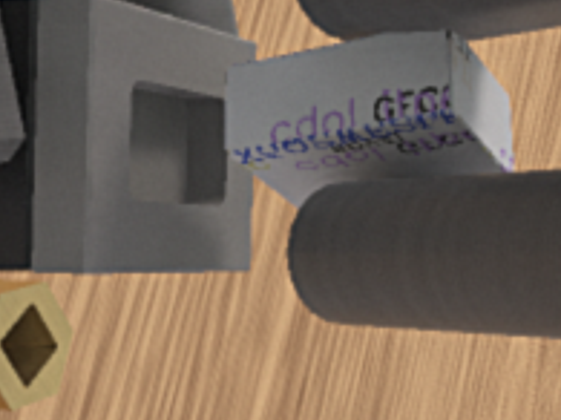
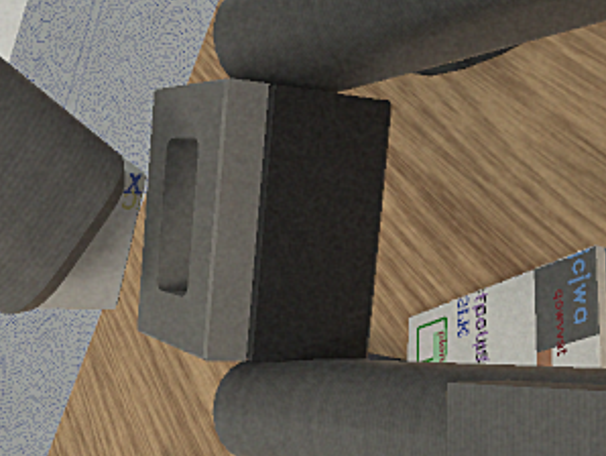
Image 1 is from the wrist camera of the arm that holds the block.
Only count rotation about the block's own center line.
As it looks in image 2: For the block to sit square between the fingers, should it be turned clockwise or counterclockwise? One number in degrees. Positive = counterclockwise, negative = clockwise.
18
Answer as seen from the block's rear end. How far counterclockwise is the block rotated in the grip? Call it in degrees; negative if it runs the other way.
-18
